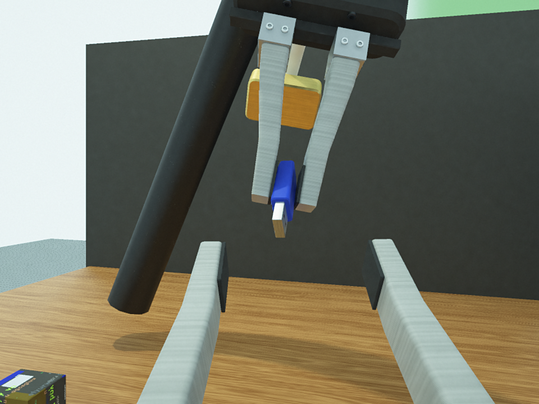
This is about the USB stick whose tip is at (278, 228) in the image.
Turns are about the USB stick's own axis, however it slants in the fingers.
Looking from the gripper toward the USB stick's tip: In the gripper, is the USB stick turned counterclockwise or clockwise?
clockwise
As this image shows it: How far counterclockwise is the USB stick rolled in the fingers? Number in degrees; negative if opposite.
+17
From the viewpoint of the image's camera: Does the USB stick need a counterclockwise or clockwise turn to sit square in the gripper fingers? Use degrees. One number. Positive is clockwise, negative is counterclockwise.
+17
